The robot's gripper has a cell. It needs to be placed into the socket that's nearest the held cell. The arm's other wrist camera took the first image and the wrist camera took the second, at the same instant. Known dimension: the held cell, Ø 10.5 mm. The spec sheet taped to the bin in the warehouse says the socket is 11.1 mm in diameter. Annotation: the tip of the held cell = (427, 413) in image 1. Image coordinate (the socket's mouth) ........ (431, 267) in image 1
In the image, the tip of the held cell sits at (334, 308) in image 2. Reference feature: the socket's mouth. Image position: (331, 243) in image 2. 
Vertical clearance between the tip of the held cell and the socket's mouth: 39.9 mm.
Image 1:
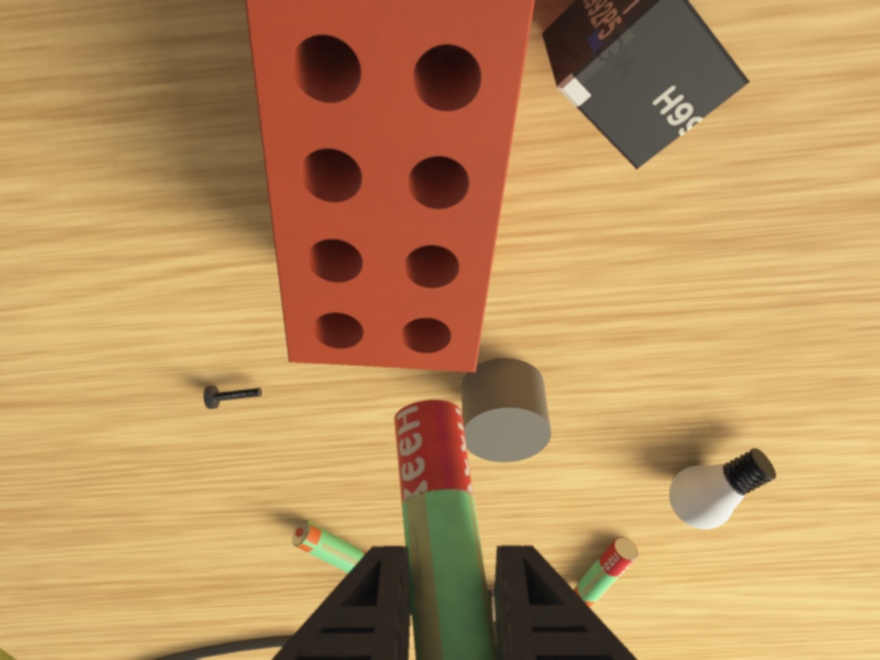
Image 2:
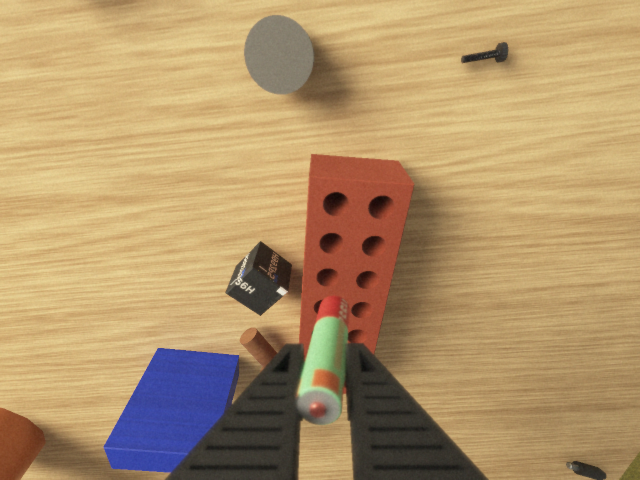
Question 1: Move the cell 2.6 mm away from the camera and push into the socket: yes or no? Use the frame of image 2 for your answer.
No. That move goes the wrong way. Tilt the cell's tail end 6 degrees right and 14 degrees away from the camera, pivoting on its tip. Shift the cell 2.6 mm toward the camera. Then guide it straight in.
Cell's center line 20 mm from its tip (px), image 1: (442, 542)
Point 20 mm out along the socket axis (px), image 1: (430, 336)
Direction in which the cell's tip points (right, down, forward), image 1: [-0.12, -0.83, 0.54]
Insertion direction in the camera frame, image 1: [0.00, -0.69, 0.72]
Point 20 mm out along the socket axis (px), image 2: (332, 269)
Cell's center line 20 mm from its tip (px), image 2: (329, 342)
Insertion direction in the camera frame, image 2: [0.01, -0.51, 0.86]
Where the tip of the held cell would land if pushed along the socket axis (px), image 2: (331, 248)
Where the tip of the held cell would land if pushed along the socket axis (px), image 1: (431, 256)
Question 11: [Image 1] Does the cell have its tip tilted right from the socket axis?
No
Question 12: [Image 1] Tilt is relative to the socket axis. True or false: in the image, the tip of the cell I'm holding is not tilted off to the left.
False
